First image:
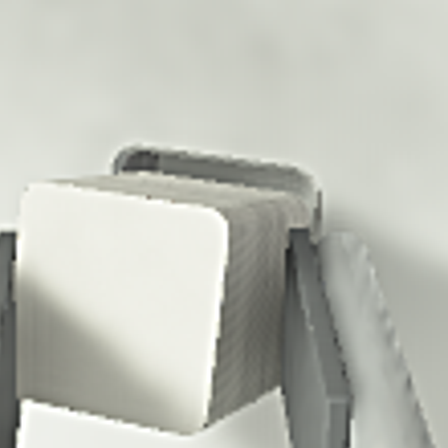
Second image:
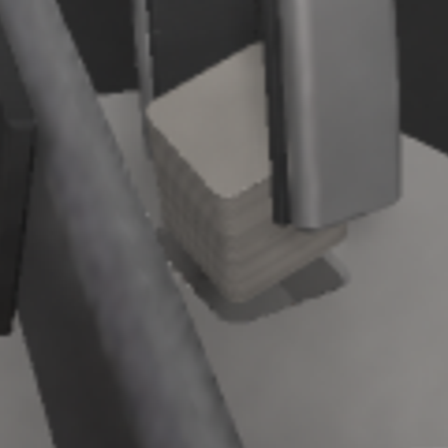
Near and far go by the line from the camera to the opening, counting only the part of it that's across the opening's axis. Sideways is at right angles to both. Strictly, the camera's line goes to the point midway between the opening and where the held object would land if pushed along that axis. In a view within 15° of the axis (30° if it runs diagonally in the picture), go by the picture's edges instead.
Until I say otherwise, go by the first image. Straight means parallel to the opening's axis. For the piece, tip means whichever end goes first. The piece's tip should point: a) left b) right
a
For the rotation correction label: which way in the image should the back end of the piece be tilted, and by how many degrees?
Right, 5°
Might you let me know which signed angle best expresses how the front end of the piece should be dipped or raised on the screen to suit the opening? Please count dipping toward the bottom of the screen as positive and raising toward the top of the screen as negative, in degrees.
-17°
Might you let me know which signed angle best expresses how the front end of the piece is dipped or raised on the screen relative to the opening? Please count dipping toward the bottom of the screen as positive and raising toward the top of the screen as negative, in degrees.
+17°
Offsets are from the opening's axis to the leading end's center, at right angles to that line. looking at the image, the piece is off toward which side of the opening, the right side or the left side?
the right side
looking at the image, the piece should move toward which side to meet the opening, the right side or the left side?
the left side
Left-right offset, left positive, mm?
-1.0 mm
